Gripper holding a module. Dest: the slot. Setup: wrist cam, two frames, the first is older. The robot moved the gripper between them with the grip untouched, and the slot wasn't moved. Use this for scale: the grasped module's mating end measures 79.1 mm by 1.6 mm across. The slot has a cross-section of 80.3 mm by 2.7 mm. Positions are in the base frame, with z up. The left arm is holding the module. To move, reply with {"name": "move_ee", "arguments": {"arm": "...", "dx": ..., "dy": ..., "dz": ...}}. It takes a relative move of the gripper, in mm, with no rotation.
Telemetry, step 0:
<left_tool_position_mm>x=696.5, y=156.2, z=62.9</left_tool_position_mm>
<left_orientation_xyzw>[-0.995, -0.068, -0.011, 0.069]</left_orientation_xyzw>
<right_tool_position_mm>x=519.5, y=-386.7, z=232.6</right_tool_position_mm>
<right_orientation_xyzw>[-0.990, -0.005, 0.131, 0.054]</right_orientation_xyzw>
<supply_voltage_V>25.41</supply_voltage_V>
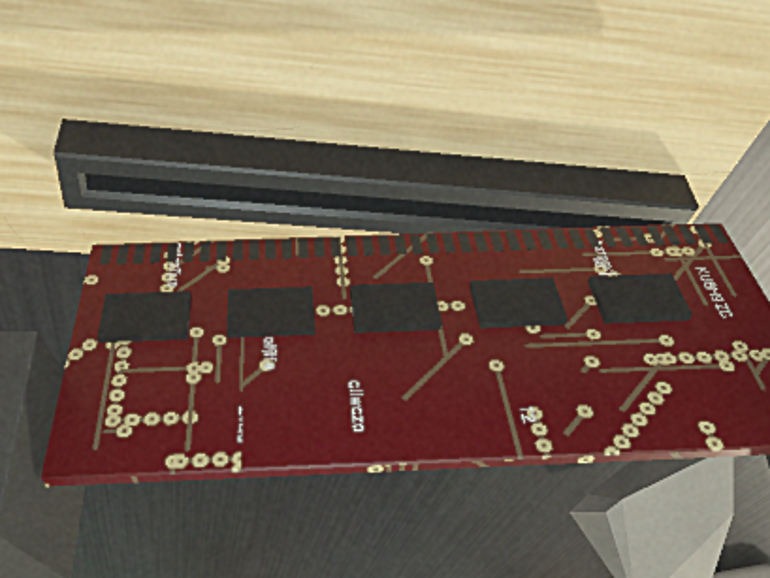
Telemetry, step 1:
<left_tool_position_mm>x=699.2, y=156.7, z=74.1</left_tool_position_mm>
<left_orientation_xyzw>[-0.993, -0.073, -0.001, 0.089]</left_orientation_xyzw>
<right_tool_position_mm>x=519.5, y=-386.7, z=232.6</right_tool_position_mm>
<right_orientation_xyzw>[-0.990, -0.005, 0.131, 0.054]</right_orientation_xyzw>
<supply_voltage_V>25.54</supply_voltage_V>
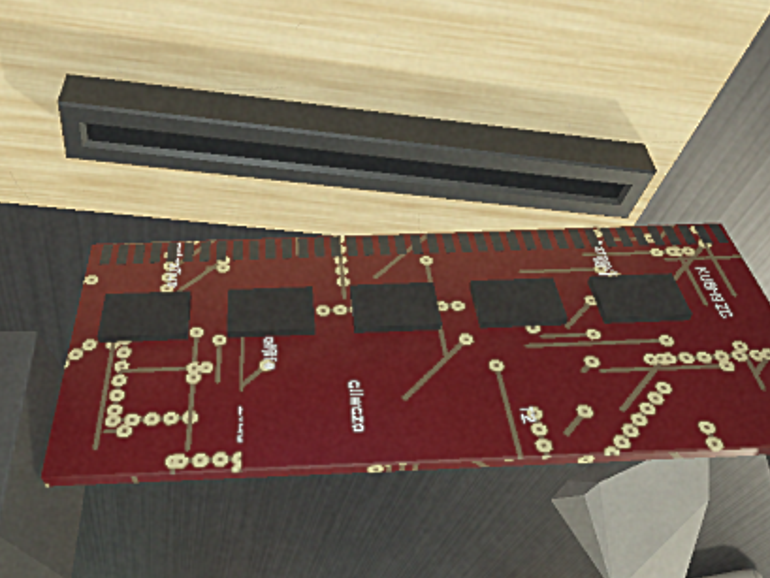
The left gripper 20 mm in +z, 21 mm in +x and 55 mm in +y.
{"name": "move_ee", "arguments": {"arm": "left", "dx": 21.0, "dy": 55.0, "dz": 20.0}}

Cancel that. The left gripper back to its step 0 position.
{"name": "move_ee", "arguments": {"arm": "left", "dx": -2.7, "dy": -0.5, "dz": -11.2}}

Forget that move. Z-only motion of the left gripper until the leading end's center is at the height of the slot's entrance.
{"name": "move_ee", "arguments": {"arm": "left", "dx": 0.0, "dy": 0.0, "dz": -19.9}}

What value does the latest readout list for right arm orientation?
[-0.990, -0.005, 0.131, 0.054]
